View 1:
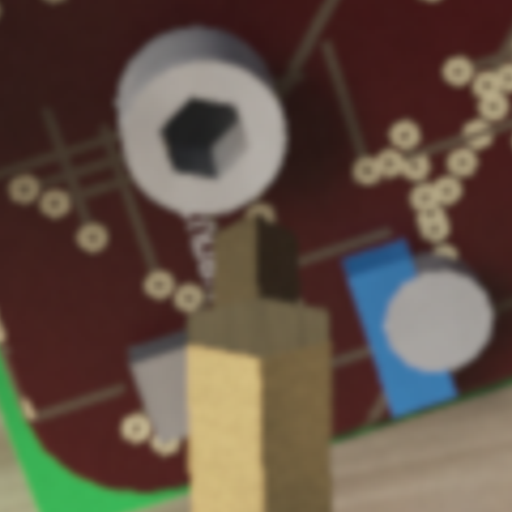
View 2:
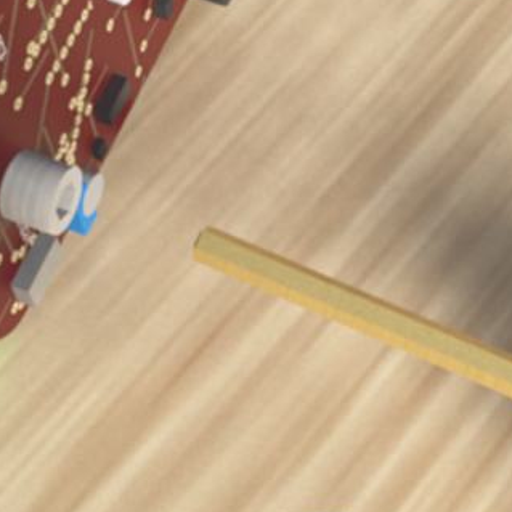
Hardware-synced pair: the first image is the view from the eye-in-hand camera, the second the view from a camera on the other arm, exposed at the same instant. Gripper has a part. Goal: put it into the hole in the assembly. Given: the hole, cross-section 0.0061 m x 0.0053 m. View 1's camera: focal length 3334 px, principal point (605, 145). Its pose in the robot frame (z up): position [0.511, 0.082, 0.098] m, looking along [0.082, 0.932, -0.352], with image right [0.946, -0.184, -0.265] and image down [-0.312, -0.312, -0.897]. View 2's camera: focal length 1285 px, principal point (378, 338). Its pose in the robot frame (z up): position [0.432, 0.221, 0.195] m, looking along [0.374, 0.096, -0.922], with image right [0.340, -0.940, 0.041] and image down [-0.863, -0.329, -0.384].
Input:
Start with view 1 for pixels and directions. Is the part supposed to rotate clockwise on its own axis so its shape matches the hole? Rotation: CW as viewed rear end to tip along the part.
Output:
No

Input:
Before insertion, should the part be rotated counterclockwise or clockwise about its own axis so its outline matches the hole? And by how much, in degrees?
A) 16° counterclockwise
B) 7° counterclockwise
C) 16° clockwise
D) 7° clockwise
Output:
A

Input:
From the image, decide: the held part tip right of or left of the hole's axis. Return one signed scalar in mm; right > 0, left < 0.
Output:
1

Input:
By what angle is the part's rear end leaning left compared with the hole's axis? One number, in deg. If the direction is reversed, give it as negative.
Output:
5

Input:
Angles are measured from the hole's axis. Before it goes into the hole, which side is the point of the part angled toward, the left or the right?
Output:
It's angled toward the right.

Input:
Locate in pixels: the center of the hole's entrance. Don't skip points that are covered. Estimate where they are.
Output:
(204, 138)

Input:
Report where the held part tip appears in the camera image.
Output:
(256, 255)

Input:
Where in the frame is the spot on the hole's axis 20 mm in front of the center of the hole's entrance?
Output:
(228, 243)

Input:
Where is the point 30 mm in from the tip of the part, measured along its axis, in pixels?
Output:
(261, 466)

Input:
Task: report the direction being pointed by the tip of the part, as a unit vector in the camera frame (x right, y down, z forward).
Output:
[-0.11, -0.33, 0.94]

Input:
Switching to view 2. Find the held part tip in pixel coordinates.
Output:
(200, 242)

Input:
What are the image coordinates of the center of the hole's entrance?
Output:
(65, 201)

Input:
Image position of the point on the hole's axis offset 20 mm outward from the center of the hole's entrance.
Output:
(193, 245)

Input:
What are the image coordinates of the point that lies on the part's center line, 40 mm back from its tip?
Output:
(453, 350)

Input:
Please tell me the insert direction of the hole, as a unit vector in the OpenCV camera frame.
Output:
[-0.94, -0.33, 0.10]

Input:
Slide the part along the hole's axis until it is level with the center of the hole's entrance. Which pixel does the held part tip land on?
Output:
(71, 197)

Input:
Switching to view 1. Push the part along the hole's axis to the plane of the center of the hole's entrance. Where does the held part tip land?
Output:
(229, 147)

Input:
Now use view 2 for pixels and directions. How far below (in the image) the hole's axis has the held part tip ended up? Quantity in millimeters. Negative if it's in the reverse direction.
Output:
-1

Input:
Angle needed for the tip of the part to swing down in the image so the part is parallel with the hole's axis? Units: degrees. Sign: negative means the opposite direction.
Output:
4

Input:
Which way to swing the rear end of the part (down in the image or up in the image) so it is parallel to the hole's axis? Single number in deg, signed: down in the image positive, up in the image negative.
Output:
-4
